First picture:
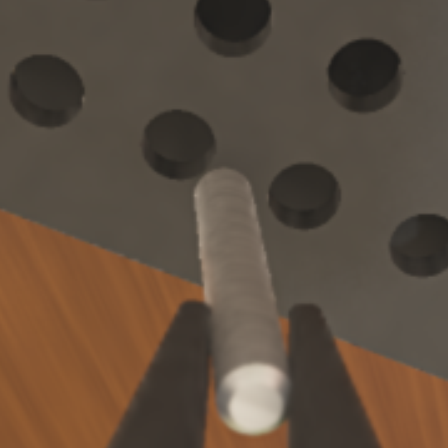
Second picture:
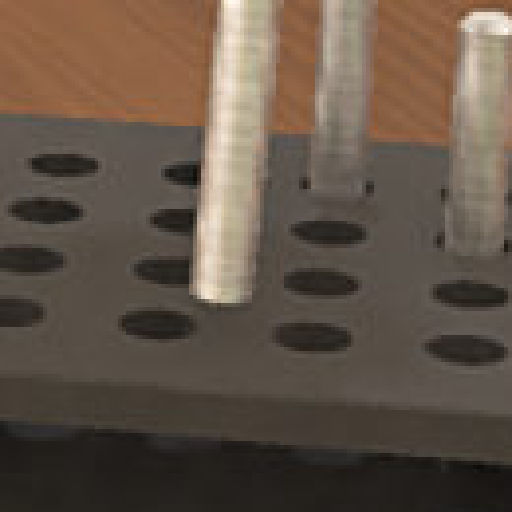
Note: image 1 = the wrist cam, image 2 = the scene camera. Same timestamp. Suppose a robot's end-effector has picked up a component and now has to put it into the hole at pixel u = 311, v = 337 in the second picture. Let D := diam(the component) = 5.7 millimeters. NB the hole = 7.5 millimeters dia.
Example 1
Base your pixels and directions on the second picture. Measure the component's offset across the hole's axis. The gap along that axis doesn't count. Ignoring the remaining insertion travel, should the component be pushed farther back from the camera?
Yes.
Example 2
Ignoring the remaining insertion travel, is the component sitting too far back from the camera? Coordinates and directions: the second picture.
No.
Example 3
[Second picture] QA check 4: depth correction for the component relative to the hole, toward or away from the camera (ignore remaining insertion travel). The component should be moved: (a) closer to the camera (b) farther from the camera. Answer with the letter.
b
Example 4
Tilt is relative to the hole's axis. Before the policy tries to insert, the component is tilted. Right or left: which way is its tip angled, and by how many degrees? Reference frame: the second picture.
Left, 3 degrees
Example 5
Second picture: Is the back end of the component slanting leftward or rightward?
It slants rightward.
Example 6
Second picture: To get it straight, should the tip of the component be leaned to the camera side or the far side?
Lean it 6° to the far side.
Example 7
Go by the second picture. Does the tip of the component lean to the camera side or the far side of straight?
It leans to the camera side, by 6°.
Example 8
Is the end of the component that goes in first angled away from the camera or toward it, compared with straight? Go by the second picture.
toward
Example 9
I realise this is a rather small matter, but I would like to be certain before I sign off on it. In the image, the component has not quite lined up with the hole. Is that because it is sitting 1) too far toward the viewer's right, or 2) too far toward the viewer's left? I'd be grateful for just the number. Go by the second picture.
2
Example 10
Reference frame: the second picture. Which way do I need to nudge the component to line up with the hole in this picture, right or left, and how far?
Right, 8.4 mm
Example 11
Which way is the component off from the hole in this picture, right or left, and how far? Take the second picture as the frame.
Left, 8.4 mm
